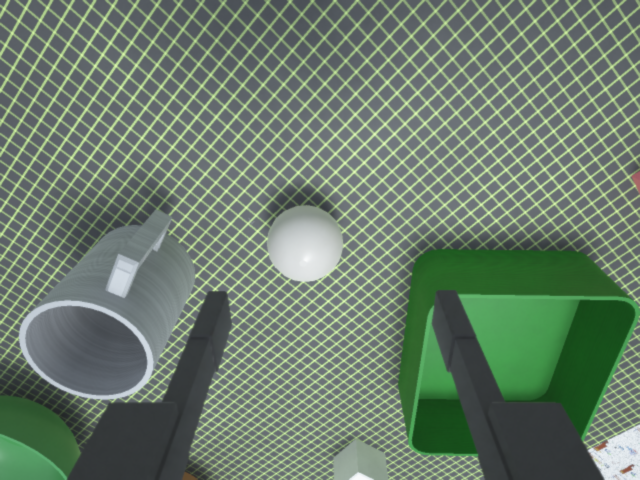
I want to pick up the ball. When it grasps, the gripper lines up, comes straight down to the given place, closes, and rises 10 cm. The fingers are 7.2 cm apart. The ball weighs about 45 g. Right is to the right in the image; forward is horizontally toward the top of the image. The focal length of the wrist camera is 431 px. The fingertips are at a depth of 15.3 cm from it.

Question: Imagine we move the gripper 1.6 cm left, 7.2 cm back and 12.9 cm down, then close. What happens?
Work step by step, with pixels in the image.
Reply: Open fingertips: (254, 277) and (357, 276)
Their height above the table: 3.5 cm
Way in: clear.
The fingers overlap it by 1.2 cm from their tips.
They meet a corner or a slope.
That's too steep for friction to hold.
Answer: It slips out of the fingers as they lift.

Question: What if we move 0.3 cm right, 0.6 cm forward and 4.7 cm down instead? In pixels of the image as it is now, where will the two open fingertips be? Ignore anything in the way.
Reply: (256, 231) and (418, 230)

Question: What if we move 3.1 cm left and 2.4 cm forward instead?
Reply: (129, 250) and (347, 248)
